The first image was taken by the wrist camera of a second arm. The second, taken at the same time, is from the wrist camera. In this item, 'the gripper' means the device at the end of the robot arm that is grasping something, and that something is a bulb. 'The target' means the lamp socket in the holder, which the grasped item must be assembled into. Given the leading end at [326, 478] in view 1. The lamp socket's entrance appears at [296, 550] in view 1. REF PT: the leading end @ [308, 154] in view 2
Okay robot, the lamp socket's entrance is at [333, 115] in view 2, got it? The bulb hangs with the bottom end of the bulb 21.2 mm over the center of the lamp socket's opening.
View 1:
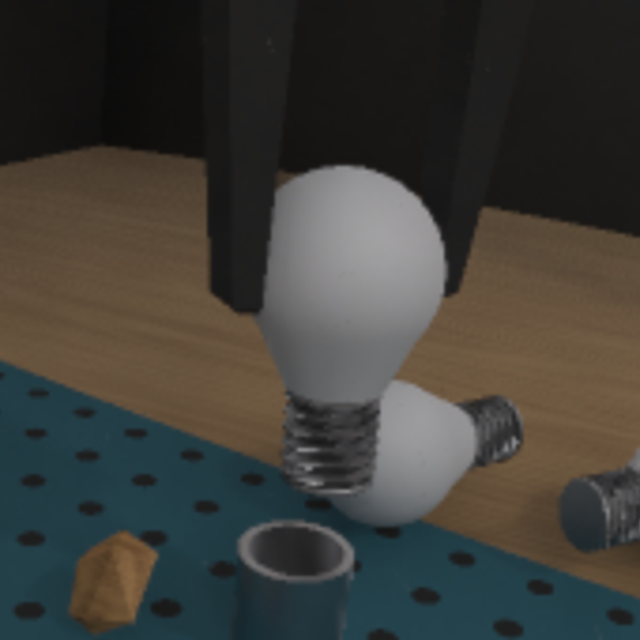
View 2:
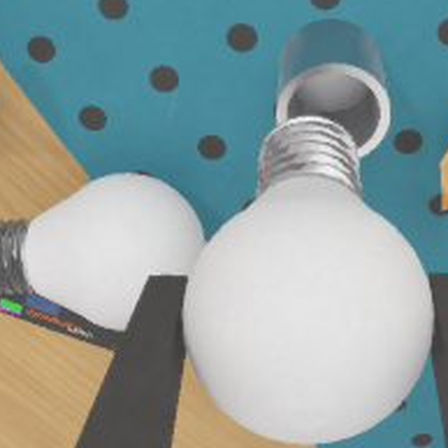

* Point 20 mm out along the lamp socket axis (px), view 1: [303, 486]
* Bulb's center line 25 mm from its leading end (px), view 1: [333, 390]
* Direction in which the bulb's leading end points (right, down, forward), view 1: [-0.05, 0.95, 0.31]
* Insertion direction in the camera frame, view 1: [-0.08, 0.93, 0.37]
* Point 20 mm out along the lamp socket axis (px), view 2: [335, 153]
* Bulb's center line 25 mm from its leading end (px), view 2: [308, 217]
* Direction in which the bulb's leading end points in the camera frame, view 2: [0.01, -0.62, 0.79]
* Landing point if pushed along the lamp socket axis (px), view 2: [308, 114]
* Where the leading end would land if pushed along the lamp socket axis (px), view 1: [318, 546]

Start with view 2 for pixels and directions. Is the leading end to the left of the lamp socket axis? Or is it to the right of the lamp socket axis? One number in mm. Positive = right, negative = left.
-7

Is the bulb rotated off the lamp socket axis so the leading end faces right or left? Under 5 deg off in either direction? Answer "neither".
neither

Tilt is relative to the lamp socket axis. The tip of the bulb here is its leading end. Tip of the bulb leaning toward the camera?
Yes

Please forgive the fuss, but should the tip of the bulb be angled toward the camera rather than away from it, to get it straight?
No

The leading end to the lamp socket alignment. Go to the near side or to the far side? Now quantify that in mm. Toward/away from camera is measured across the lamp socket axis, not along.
0 mm

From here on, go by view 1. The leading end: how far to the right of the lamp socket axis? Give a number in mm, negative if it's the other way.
6

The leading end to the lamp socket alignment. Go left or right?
Left
